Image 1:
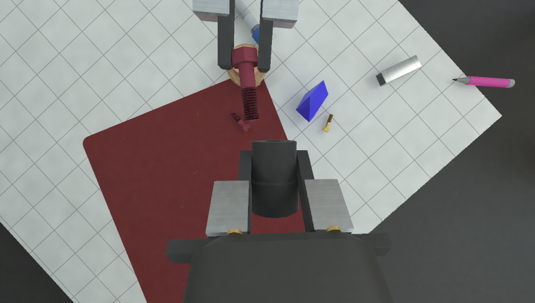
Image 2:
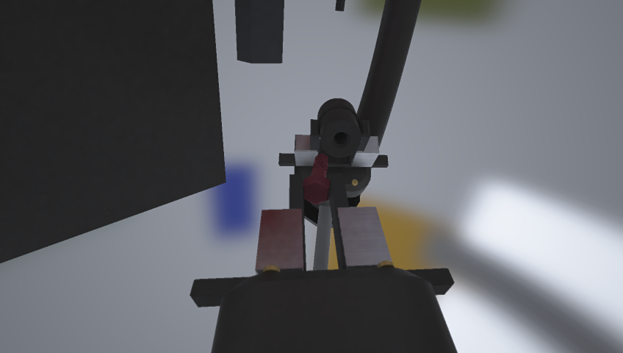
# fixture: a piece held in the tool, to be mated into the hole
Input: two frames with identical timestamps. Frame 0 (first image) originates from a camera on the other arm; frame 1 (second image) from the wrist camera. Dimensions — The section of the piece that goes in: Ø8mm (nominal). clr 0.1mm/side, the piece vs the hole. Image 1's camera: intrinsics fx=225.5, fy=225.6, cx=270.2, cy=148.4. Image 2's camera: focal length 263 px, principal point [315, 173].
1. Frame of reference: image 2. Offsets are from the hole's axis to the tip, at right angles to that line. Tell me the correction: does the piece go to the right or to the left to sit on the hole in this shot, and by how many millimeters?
To the right, 12.8 millimeters
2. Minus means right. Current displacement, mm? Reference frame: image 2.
12.8 mm
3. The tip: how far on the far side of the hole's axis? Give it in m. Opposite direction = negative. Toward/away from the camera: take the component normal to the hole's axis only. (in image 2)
0.0062
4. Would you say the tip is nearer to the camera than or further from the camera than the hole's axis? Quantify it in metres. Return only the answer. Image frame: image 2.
Further, 0.0062 m
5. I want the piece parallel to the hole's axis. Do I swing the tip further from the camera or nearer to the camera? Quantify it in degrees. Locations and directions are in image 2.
Nearer, 2.9 deg
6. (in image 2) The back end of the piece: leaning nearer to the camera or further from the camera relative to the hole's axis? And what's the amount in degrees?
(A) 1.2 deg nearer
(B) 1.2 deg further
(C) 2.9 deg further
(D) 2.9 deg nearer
D
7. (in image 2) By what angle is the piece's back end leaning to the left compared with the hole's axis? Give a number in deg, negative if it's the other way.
5.6
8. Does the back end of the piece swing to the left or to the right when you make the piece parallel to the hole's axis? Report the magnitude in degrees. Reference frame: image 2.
Right, 5.6 deg
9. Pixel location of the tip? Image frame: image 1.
[252, 121]
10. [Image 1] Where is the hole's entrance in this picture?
[274, 141]
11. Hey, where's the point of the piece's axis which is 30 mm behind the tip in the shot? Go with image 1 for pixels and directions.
[245, 61]
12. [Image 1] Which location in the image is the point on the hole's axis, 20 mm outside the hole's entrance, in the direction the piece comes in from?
[273, 104]
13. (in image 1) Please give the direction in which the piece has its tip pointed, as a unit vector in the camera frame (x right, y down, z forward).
[0.11, 0.99, 0.06]
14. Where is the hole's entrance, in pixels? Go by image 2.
[341, 139]
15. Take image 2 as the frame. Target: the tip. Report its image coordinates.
[321, 159]
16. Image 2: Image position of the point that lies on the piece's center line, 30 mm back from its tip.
[316, 187]
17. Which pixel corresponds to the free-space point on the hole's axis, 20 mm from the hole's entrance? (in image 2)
[344, 155]
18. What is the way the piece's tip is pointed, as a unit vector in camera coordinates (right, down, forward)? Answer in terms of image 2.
[0.10, -0.50, 0.86]
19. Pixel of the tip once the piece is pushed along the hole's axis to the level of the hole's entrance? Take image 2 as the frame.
[321, 151]
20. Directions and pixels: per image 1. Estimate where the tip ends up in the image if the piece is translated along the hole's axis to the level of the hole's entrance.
[252, 142]
